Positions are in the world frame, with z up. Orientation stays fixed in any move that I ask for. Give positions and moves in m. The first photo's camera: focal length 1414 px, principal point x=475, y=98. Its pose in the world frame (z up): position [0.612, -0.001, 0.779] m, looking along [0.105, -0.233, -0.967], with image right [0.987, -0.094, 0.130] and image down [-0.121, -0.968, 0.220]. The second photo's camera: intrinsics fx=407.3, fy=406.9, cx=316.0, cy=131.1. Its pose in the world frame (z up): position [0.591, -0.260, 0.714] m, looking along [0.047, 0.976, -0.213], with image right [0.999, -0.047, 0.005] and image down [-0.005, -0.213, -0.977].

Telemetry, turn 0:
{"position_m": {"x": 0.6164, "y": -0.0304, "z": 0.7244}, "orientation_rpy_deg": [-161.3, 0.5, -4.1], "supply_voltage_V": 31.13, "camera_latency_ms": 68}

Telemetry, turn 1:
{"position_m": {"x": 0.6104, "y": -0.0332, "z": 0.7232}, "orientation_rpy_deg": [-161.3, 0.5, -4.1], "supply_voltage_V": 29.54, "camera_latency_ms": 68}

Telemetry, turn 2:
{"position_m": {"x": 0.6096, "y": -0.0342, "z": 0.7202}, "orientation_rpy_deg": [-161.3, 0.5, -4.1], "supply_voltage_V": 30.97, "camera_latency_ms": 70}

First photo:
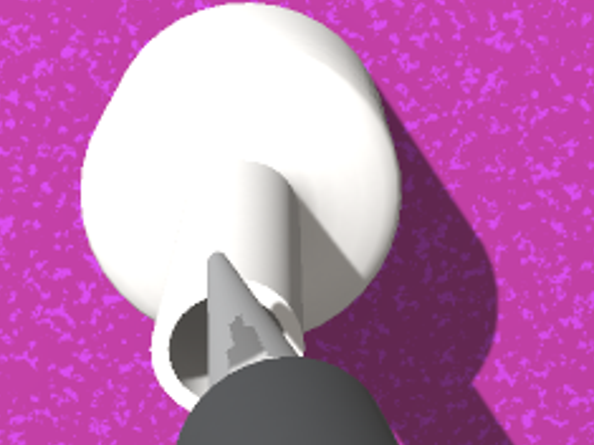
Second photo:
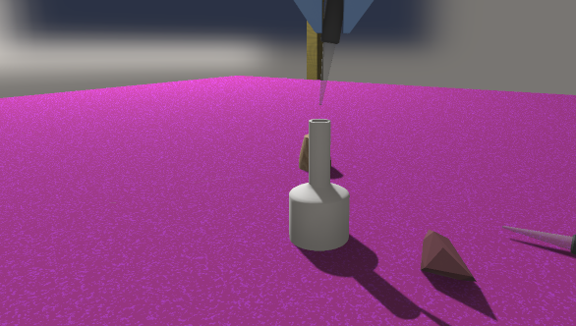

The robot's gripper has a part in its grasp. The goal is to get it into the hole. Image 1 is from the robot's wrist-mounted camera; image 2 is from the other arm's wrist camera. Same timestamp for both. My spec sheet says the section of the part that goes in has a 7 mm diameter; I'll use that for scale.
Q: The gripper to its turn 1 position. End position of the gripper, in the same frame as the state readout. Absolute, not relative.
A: {"x": 0.6104, "y": -0.0332, "z": 0.7232}
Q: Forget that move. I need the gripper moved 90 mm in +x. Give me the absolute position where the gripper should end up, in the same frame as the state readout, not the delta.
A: {"x": 0.6996, "y": -0.0342, "z": 0.7202}
